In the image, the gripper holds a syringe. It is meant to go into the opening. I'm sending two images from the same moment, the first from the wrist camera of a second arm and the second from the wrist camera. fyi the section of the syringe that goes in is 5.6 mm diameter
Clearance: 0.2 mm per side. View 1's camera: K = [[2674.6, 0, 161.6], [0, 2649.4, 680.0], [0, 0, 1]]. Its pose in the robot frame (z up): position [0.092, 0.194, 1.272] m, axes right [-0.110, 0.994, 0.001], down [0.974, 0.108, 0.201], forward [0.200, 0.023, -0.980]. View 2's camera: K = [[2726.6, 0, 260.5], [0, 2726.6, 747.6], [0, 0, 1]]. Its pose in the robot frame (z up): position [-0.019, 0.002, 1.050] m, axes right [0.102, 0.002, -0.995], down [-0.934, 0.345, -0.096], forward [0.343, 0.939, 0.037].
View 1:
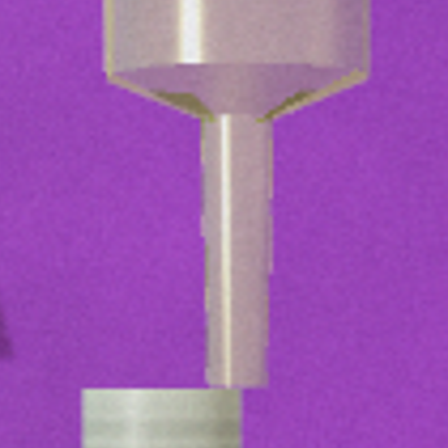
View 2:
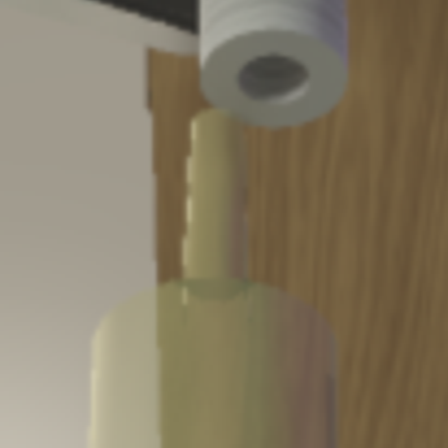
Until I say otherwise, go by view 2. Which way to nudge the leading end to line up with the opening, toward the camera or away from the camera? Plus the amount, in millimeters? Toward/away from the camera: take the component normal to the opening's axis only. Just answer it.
Toward, 5.7 mm

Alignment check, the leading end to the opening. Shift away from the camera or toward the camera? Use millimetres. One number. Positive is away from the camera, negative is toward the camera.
-5.7
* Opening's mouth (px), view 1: [162, 388]
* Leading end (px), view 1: [237, 386]
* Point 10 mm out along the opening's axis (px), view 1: [162, 260]
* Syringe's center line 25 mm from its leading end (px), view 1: [237, 55]
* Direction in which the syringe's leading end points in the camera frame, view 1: [0.00, 0.99, 0.10]
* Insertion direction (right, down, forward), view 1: [0.00, 0.99, 0.11]
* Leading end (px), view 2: [218, 125]
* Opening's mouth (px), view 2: [273, 79]
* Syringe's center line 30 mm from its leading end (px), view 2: [214, 420]
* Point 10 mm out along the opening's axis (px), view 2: [272, 175]
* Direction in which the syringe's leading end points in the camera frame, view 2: [0.00, -0.89, 0.45]
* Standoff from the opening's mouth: 0.2 mm
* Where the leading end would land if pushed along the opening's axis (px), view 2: [218, 123]
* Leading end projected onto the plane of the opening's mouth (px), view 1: [237, 388]

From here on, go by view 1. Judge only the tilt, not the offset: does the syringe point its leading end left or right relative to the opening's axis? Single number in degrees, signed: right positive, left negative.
0
